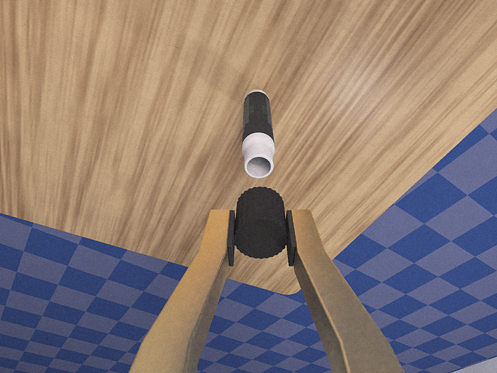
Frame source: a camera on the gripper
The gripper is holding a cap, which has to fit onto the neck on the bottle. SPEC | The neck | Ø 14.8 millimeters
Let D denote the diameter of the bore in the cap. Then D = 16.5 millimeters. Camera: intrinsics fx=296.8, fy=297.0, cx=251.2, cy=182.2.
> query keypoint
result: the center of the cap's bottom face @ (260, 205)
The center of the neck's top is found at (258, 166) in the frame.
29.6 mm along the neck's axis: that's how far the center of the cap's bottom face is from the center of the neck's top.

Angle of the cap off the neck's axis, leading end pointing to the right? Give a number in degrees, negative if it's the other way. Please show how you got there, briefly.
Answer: Leading end at (260, 205)
20 mm back along its center line: (260, 239)
If it were straight, that would be at (261, 242)
The difference has a component of 0.7 px to the left
At about 2.7 px/mm, that's 0.7 / 2.7 = 0.3 mm
Its tail end leans asin(0.3 / 20) = 1° that way, so its leading end points to the right
So: 1
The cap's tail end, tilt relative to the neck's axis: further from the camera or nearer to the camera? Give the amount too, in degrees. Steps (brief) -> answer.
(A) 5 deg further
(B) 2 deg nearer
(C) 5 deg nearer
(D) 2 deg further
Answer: If it were straight, the cap would be seen about 43° from end-on
It's seen about 38° from end-on
Its tail end leans 43 - 38 = 5° nearer to the camera, so its leading end points further from the camera
So: C
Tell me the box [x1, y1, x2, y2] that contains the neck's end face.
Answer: [244, 154, 273, 178]
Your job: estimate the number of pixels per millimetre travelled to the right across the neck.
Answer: 2.0
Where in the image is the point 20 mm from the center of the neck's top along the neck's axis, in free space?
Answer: (259, 192)
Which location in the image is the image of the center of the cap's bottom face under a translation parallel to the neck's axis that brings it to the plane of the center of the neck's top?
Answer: (258, 165)
